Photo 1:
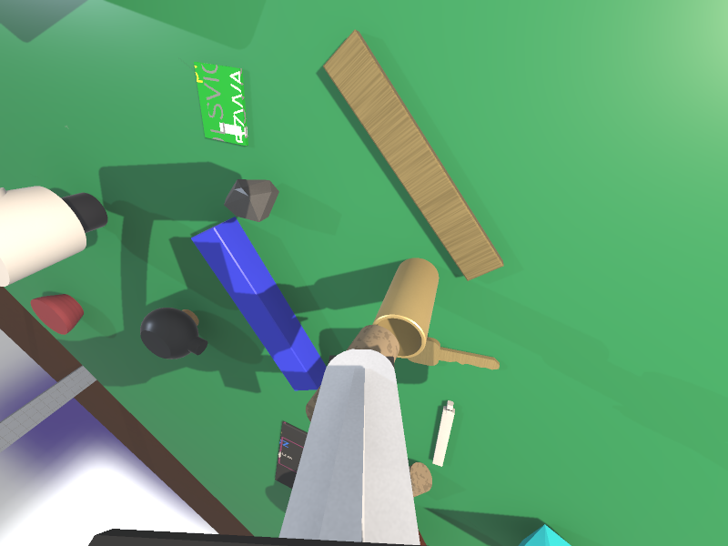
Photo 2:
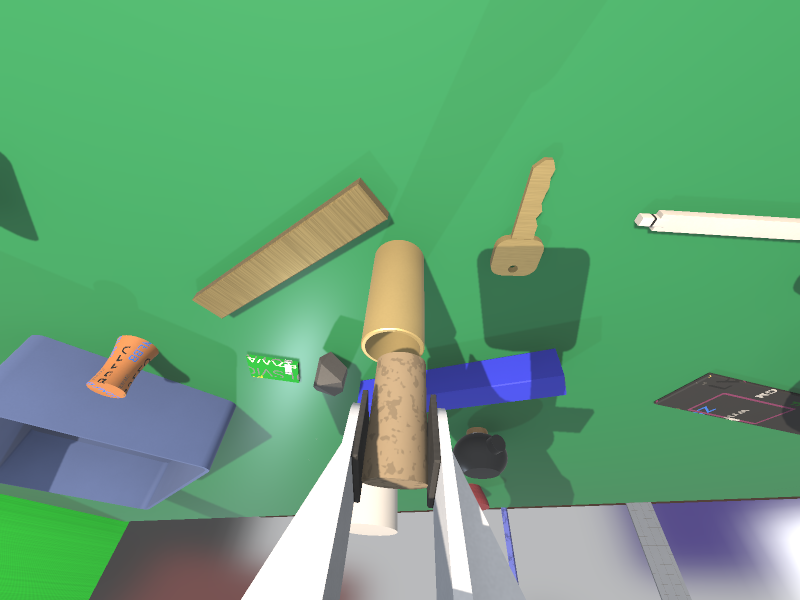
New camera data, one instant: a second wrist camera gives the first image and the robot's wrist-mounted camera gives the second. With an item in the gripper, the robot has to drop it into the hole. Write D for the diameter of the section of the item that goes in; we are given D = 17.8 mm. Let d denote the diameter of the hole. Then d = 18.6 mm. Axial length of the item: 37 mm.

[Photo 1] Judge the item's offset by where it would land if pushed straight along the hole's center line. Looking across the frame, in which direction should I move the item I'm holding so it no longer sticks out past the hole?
To the right.

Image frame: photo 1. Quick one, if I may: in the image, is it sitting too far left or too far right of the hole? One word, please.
left

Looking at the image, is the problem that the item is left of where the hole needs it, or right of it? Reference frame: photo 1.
It's left of it.

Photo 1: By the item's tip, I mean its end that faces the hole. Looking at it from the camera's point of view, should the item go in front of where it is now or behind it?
front

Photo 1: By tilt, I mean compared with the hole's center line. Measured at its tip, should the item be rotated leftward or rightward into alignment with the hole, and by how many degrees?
Leftward, 6°
